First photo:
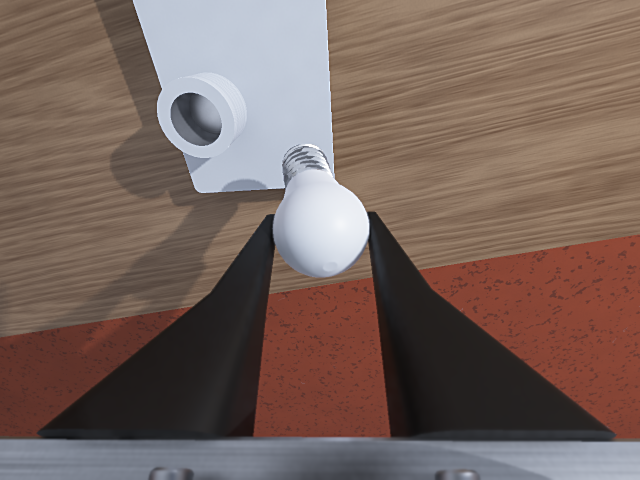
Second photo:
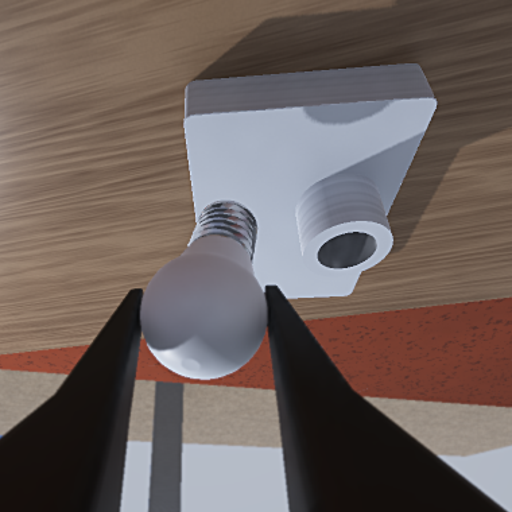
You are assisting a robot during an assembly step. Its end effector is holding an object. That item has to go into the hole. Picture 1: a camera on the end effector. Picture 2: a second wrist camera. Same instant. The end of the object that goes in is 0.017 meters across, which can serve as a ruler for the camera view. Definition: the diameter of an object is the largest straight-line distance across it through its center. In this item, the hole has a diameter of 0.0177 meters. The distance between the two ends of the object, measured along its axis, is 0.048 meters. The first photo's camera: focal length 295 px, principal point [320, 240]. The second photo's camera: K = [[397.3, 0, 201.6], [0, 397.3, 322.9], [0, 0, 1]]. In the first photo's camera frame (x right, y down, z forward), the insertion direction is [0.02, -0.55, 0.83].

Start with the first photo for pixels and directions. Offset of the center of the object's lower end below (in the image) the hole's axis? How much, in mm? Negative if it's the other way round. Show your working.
Leading end at [304, 163], hole at [196, 120]
Gap along the axis ≈ 2.5 mm
Pushed straight in, it lands at [304, 161]
Its miss has a component of 40.2 px toward the bottom of the picture
Scale that way ≈ 2.83 px/mm
Offset = 40.2 / 2.83 = 14.2 mm
So: +14.2
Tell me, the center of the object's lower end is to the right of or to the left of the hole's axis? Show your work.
Leading end at [304, 163], hole at [196, 120]
Gap along the axis ≈ 2.5 mm
Pushed straight in, it lands at [304, 161]
Its miss has a component of 103.3 px right
Scale that way ≈ 2.75 px/mm
Offset = 103.3 / 2.75 = 37.6 mm
So: right
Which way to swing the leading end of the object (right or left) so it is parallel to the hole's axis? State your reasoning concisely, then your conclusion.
Leading end at [304, 163]
30 mm back along its center line: [318, 218]
If it were straight, that would be at [297, 199]
The difference has a component of 19.9 px right
At about 3.43 px/mm, that's 19.9 / 3.43 = 5.8 mm
Its rear end leans asin(5.8 / 30) = 11° that way, so its leading end points left
So: right
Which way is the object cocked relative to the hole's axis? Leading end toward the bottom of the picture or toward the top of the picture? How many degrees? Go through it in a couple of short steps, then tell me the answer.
Leading end at [304, 163]
30 mm back along its center line: [318, 218]
If it were straight, that would be at [297, 199]
The difference has a component of 21.2 px toward the bottom of the picture
At about 3.06 px/mm, that's 21.2 / 3.06 = 6.9 mm
Its rear end leans asin(6.9 / 30) = 13° that way, so its leading end points toward the top of the picture
So: up, 13°
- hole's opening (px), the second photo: [346, 251]
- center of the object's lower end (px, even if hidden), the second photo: [227, 226]
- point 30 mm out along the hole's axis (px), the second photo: [366, 337]
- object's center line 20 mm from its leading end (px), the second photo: [215, 272]
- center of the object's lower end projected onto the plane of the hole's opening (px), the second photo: [227, 219]
